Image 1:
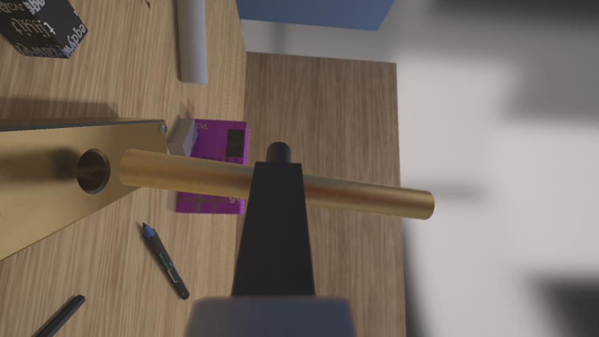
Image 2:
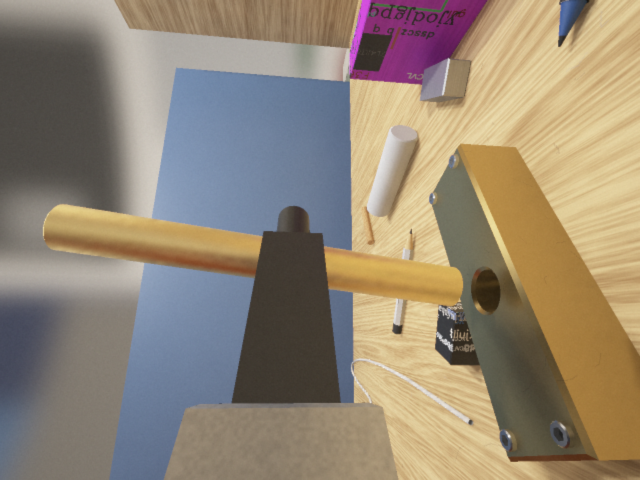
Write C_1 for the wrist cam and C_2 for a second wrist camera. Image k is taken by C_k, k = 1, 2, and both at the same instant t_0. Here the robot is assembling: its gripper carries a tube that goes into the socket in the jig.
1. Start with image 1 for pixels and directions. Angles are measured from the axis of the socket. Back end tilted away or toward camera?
away
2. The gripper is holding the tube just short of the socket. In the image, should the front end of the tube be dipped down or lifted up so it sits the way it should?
down
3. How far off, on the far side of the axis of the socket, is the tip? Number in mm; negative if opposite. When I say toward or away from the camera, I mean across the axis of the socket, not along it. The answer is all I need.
1.7
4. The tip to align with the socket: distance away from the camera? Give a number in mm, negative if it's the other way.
-1.7
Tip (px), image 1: (129, 166)
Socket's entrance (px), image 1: (94, 171)
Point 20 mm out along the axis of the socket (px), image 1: (149, 173)
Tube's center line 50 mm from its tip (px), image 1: (256, 183)
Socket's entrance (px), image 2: (484, 290)
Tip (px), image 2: (450, 286)
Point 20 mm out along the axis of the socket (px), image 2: (431, 289)
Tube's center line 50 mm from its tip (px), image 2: (318, 266)
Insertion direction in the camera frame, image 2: [1.00, 0.04, 0.09]
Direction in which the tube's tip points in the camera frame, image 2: [0.98, 0.16, 0.14]
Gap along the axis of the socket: 11.4 mm
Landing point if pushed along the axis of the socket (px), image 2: (480, 287)
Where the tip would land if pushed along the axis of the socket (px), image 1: (98, 165)
